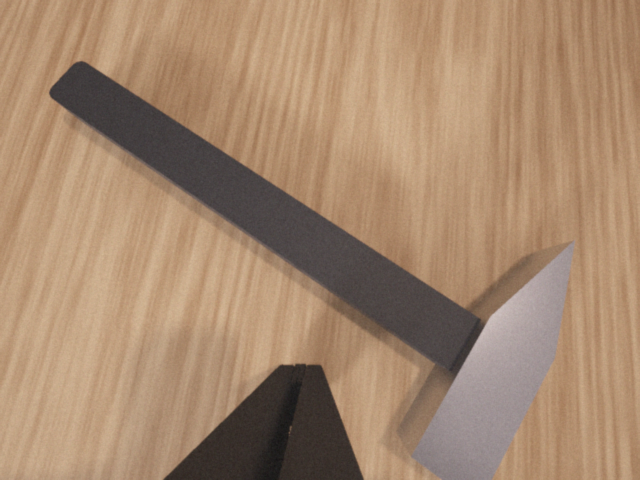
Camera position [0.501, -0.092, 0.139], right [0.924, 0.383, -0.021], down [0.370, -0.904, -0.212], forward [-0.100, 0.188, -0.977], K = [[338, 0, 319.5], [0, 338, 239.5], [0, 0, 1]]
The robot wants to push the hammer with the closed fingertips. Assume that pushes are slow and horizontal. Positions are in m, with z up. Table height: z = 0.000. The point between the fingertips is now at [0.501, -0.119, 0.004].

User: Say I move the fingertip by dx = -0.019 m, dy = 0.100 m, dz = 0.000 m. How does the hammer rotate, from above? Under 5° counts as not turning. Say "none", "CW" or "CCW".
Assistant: CW

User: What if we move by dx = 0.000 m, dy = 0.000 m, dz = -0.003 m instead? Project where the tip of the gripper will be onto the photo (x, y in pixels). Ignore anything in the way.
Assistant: [301, 381]

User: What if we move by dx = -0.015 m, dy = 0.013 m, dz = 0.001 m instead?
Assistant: [276, 334]
